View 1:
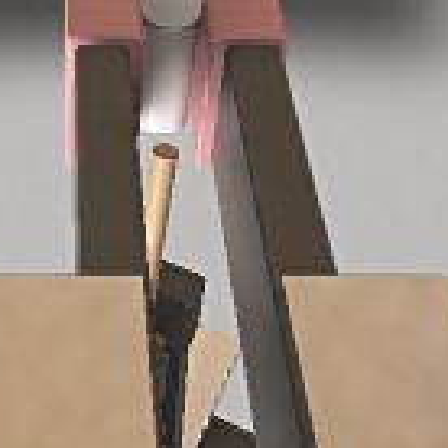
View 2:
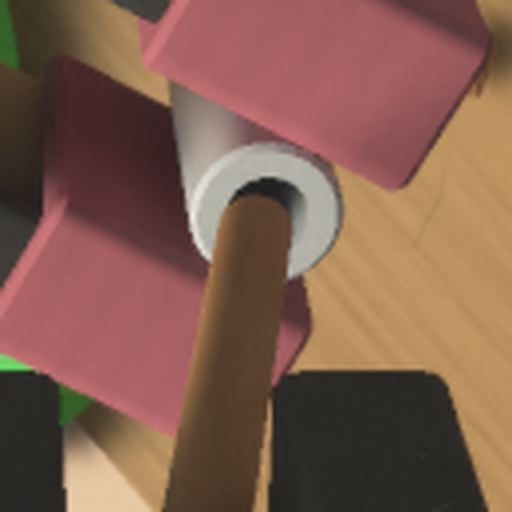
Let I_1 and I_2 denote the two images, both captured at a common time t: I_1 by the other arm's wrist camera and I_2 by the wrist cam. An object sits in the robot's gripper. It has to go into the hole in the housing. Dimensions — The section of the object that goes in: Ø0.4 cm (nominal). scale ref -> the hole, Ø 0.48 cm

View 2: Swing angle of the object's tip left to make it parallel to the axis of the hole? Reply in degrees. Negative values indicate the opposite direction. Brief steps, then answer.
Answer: Tip at [255, 227]
30 mm back along its center line: [211, 493]
If it were straight, that would be at [315, 504]
The difference has a component of 99.0 px left
At about 22.53 px/mm, that's 99.0 / 22.53 = 4.4 mm
Its back end leans asin(4.4 / 30) = 8° that way, so its tip points right
Answer: 8
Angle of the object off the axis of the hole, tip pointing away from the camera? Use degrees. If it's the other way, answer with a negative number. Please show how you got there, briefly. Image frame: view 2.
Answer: Tip at [255, 227]
30 mm back along its center line: [211, 493]
If it were straight, that would be at [315, 504]
The difference has a component of 28.0 px closer to the camera
At about 19.6 px/mm, that's 28.0 / 19.6 = 1.4 mm
Its back end leans asin(1.4 / 30) = 3° that way, so its tip points farther from the camera
Answer: 3
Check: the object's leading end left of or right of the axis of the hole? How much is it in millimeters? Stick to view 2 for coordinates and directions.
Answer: 0.8 mm left
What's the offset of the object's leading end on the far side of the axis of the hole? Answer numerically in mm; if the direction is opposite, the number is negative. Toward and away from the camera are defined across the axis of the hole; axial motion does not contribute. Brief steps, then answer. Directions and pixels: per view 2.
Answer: View 2: tip at [255, 227], hole at [267, 216]
View 1: tip at [166, 150], hole at [160, 115]
Let g be the gap along the axis, d the offset away from view 2's camera, and s the offset to the right in view 2
s ≈ -0.8 mm
In view 2 it looks 0.4 mm out along the axis: 0.42 g + 0.91 d = 0.4
In view 1 it looks 5.3 mm out along the axis: 0.71 g - 0.39 d - 0.59 s = 5.3
Solving: g = 5.6 mm, d = -2.2 mm
Answer: -2.2
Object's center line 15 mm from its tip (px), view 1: [155, 221]
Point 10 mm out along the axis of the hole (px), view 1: [156, 159]
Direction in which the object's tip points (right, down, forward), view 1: [0.06, -0.85, -0.53]
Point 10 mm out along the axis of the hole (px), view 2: [284, 294]
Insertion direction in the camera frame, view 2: [0.00, -0.41, 0.91]
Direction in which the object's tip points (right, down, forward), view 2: [0.15, -0.39, 0.91]
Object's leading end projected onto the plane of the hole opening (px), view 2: [246, 185]
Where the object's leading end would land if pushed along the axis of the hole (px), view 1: [168, 124]
